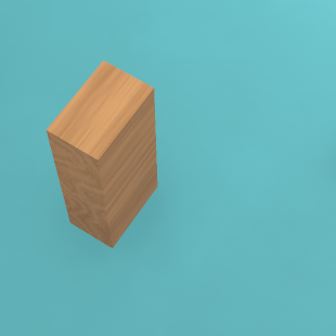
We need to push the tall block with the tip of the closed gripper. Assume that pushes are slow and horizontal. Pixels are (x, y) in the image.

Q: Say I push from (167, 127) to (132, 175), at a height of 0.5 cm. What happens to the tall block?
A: It slides along with almost no turn.
